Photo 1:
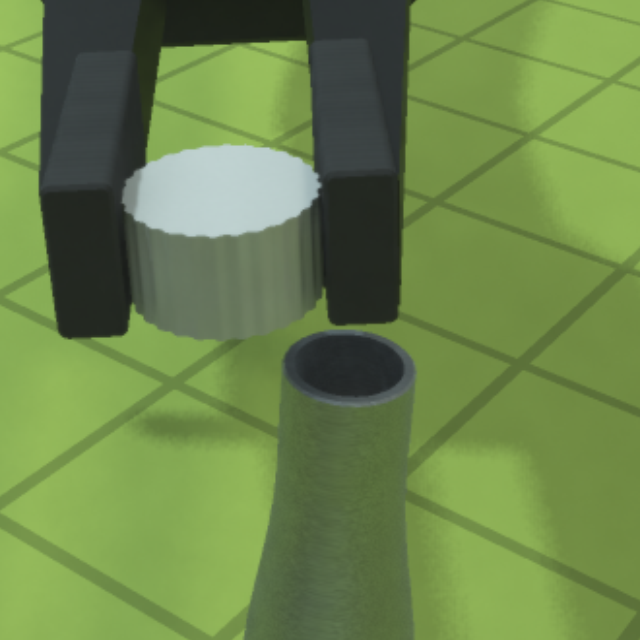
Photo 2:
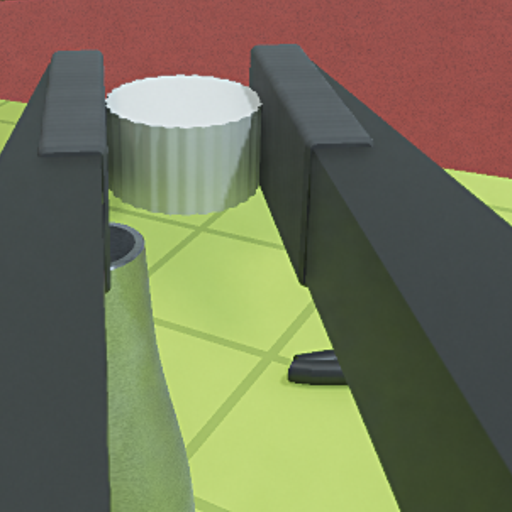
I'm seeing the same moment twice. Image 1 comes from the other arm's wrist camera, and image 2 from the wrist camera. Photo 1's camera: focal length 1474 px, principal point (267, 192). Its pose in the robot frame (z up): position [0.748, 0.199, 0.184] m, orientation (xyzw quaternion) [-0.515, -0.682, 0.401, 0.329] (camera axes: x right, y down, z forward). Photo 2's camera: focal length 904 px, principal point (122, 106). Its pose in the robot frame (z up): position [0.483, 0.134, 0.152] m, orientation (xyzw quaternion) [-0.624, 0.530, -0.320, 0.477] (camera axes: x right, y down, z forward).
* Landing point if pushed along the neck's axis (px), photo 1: (225, 357)
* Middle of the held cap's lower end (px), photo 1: (227, 287)
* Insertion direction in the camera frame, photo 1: [-0.04, 0.89, 0.46]
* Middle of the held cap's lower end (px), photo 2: (182, 181)
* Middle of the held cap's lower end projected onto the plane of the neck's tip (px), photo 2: (188, 238)
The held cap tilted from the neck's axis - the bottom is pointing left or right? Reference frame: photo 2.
Left
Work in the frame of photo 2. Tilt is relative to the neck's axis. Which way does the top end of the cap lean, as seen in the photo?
Right
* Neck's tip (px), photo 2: (92, 245)
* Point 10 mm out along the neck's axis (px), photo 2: (85, 187)
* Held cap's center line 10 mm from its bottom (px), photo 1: (222, 212)
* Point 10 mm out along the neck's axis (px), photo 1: (354, 293)
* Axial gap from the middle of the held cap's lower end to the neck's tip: 9.8 mm
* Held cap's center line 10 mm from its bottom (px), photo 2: (183, 119)
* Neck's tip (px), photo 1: (349, 364)
